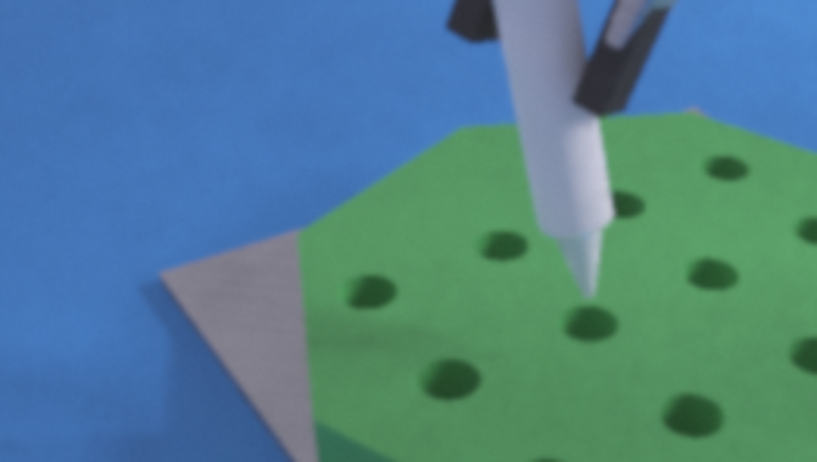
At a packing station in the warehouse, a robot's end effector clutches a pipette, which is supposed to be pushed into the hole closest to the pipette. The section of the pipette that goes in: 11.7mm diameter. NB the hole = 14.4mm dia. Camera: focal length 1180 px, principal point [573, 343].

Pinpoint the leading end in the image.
[589, 295]
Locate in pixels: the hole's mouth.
[588, 323]
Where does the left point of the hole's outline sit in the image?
[558, 321]
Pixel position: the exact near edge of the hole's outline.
[587, 342]
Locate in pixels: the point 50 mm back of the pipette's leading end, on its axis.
[551, 84]
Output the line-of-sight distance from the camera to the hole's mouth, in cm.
28.3 cm
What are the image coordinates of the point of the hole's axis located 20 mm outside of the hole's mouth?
[593, 254]
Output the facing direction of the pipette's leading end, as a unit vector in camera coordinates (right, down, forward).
[0.16, 0.84, 0.52]
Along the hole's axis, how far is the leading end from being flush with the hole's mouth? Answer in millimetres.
14.6 mm
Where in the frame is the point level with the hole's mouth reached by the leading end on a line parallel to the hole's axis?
[585, 345]
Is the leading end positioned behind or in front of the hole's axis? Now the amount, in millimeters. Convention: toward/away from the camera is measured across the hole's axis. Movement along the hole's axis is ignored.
in front, 8.5 mm
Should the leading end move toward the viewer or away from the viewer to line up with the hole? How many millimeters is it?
away, 8.5 mm
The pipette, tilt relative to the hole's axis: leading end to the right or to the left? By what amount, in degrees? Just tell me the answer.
right, 12.4°
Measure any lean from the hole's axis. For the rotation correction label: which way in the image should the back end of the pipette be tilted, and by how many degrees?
Right, 12.4°
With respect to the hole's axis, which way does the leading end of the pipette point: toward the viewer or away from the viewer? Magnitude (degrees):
toward, 6.0°
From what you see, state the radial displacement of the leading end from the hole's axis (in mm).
8.5 mm
